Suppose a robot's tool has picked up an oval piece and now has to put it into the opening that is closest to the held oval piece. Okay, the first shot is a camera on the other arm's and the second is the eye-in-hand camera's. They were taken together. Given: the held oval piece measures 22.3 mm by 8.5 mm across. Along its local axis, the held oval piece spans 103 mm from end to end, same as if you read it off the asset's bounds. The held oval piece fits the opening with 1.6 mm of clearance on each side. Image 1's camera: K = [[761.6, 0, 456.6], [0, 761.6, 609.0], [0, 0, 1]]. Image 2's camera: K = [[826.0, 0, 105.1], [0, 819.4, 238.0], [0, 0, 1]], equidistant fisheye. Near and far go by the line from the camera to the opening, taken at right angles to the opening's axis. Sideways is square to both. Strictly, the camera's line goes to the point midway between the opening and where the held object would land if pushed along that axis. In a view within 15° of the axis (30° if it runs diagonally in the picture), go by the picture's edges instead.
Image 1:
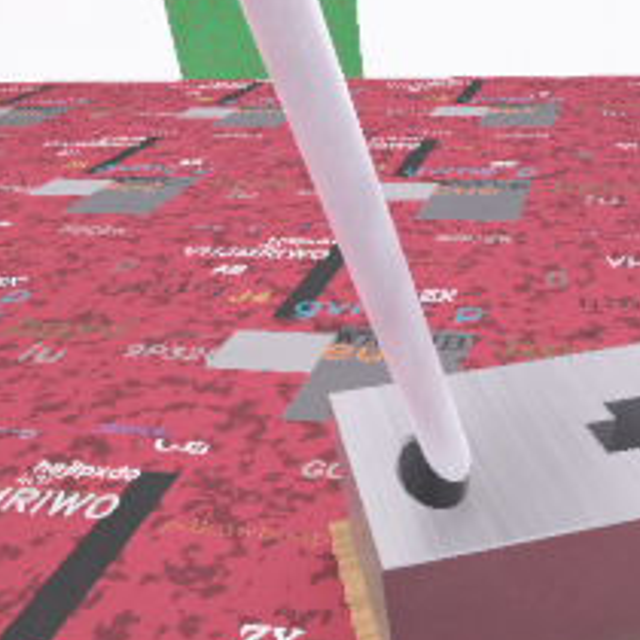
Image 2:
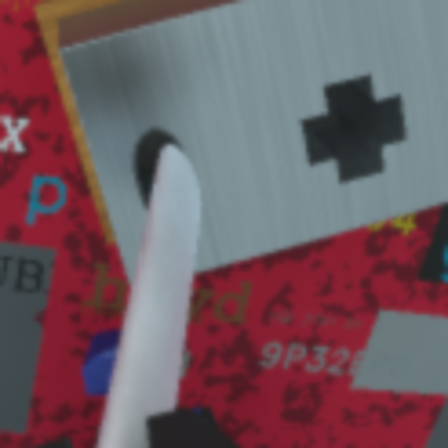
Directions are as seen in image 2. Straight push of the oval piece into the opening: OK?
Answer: No. Swing the oval piece's back end 16 deg right and 6 deg toward the camera, pivoting on its tip. Move the oval piece 3 mm left. Then guide it straight in.
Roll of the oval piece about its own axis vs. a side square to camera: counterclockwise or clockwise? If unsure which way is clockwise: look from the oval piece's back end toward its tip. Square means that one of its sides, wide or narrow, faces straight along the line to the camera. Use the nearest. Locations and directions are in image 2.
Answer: Counterclockwise
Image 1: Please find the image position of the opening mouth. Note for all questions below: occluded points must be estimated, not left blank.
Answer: (429, 468)
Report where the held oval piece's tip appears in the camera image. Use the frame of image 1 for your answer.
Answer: (444, 445)
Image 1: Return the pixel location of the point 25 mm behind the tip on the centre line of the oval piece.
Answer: (403, 336)
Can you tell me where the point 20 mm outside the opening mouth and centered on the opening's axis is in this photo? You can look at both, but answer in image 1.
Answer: (423, 373)
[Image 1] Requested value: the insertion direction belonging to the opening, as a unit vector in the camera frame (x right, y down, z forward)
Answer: [0.04, 0.72, 0.69]
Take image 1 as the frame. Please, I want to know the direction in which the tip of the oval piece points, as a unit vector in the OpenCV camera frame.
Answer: [0.26, 0.56, 0.79]
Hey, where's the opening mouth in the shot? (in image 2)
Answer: (165, 181)
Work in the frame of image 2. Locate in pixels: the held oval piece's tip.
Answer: (180, 185)
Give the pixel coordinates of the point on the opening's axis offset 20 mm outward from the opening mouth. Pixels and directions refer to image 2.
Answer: (177, 215)
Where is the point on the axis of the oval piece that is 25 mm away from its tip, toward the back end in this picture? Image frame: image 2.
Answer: (169, 249)
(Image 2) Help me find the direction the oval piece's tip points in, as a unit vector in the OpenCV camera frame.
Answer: [0.16, -0.59, 0.79]
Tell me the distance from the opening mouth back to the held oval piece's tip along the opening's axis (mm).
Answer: 5 mm
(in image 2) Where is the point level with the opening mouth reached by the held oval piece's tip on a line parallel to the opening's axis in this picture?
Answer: (177, 177)
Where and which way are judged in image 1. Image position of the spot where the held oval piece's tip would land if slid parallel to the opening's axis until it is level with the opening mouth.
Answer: (445, 465)
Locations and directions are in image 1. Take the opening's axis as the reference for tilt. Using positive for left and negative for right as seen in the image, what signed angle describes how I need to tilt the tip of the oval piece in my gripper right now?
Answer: 13°
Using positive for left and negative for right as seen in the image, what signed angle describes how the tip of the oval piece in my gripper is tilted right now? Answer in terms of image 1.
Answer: -13°
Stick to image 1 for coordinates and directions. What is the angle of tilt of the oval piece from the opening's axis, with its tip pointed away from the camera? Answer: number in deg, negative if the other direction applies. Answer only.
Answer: +10
